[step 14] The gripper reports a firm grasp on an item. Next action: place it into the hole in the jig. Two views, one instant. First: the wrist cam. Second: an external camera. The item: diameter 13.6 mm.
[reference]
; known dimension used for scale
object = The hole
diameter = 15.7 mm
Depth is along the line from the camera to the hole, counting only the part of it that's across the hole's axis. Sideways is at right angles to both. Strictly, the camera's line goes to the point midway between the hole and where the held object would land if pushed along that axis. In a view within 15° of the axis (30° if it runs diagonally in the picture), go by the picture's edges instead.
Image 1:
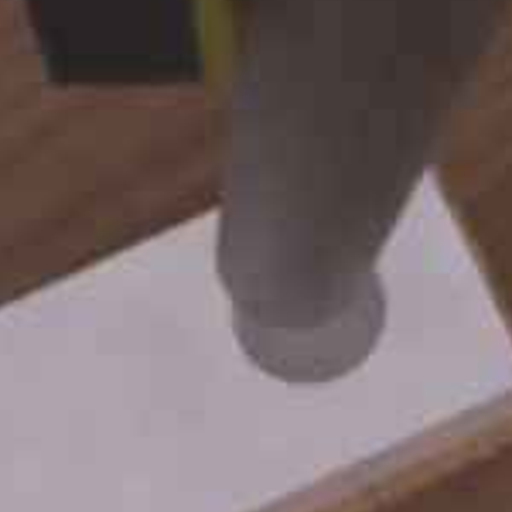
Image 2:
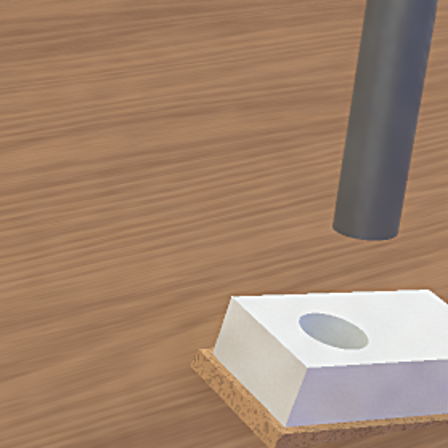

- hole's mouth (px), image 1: (308, 307)
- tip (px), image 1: (292, 254)
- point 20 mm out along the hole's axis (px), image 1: (285, 253)
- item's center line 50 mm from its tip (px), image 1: (337, 111)
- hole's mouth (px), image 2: (333, 331)
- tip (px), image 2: (365, 229)
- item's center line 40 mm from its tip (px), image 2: (395, 41)
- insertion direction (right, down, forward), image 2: [-0.19, 0.83, 0.52]
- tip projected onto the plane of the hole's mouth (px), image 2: (327, 327)
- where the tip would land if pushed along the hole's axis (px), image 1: (320, 320)

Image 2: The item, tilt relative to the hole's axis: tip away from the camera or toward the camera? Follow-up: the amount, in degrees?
toward, 1°

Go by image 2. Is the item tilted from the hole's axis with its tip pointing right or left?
right

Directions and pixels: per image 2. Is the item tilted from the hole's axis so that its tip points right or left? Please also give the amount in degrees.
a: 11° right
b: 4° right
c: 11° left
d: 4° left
a

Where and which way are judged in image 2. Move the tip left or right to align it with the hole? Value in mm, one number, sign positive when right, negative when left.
1.6

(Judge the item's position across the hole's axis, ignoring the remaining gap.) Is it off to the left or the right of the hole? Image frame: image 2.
left

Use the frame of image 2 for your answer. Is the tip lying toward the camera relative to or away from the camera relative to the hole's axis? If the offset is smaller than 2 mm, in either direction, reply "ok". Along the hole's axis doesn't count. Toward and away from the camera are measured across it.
ok

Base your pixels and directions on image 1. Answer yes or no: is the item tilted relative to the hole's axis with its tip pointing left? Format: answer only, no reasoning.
yes

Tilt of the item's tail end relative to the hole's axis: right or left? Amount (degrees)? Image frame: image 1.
right, 7°
